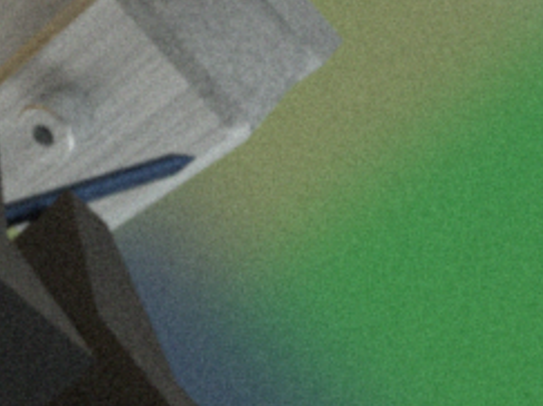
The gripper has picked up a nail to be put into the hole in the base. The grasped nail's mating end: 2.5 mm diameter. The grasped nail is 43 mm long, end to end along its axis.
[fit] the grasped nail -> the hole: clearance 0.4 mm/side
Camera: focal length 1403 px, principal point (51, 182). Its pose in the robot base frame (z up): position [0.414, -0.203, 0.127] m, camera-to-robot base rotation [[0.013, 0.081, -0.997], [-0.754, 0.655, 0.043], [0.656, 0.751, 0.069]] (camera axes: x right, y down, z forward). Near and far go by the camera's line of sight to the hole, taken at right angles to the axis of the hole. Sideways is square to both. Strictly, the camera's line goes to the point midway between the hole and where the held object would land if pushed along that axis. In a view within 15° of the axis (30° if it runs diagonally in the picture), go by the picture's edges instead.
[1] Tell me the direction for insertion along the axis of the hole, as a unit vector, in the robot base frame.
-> [-0.72, -0.70, 0.00]

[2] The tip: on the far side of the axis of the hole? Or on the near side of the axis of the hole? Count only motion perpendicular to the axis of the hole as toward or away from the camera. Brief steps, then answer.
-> Tip at (195, 157), hole at (43, 135)
Gap along the axis ≈ 11.2 mm
Pushed straight in, it lands at (240, 106)
Its miss has a component of 158.2 px to the near side
Scale that way ≈ 6.23 px/mm
Offset = 158.2 / 6.23 = 25.4 mm
=> Near side

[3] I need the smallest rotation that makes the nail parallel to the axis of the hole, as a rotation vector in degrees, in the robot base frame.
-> [15, -15, 0]

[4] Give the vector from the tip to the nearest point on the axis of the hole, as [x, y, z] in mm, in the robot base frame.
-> [-18.8, 19.2, -11.3]

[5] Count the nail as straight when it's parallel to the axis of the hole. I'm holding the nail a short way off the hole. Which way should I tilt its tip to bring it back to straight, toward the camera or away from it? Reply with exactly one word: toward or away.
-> toward

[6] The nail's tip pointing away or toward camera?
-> away

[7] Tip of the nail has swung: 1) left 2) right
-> 2

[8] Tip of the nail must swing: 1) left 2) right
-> 1

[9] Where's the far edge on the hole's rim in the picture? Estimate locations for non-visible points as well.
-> (37, 142)

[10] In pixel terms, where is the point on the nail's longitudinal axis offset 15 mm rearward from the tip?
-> (96, 188)

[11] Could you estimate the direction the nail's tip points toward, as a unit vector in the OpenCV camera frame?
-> [0.72, -0.22, 0.66]
